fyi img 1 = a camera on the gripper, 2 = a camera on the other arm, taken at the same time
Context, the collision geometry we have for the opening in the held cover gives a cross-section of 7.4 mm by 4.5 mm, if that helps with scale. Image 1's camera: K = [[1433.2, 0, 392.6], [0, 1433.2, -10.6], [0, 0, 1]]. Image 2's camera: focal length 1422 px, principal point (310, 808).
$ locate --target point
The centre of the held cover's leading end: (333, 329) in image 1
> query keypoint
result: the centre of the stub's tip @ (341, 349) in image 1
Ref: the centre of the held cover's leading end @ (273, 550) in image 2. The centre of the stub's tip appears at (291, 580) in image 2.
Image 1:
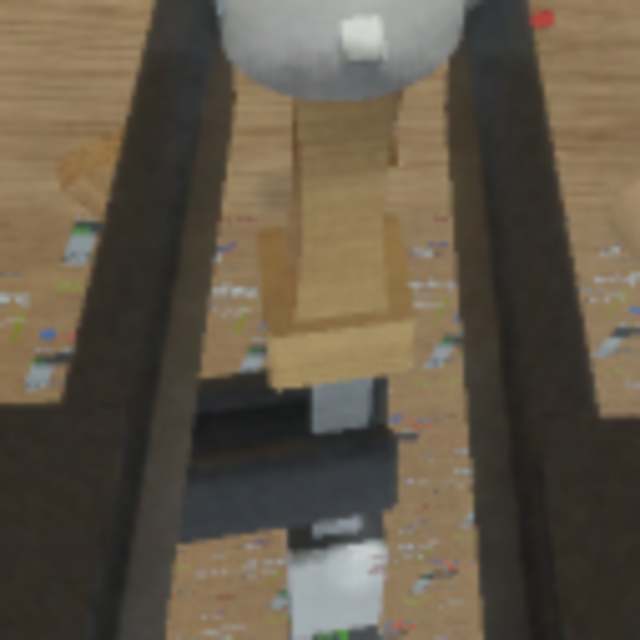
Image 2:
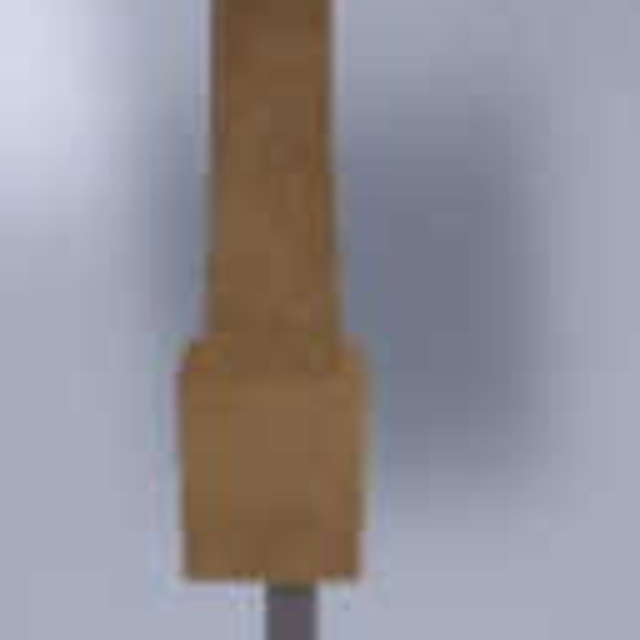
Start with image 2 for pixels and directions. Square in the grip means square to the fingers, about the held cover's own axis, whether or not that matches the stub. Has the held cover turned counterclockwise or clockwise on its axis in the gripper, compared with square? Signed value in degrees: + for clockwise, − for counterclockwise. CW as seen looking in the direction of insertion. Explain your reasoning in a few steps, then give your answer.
Across its leading end, its midline runs from (188, 549) to (357, 550)
Square in the fingers, that would run from (190, 545) to (357, 554)
So it's rolled about 9° counterclockwise
Answer: -9

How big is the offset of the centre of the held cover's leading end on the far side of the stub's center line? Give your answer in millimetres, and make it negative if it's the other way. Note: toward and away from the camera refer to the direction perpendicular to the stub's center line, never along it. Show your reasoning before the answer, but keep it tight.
Image 2: leading end at (273, 550), stub at (291, 580)
Image 1: leading end at (333, 329), stub at (341, 349)
Let g be the gap along the axis, d the offset away from image 2's camera, and s the offset to the right in image 2
s ≈ -1.4 mm
In image 2 it looks 2.2 mm out along the axis: 0.94 g + 0.33 d = 2.2
In image 1 it looks -0.9 mm across the axis (right is positive): 0.98 d + 0.17 s = -0.9
Solving: g = 2.6 mm, d = -0.7 mm
Answer: -0.7
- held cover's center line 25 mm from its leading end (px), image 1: (336, 221)
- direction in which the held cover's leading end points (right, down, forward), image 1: [-0.04, 0.61, 0.79]
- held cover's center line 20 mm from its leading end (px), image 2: (272, 263)
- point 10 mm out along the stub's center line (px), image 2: (292, 447)
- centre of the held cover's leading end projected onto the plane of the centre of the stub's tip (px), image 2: (273, 583)
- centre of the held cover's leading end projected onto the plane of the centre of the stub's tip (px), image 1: (333, 339)

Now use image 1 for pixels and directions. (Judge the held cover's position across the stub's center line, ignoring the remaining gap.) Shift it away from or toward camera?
Toward

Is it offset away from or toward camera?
Away
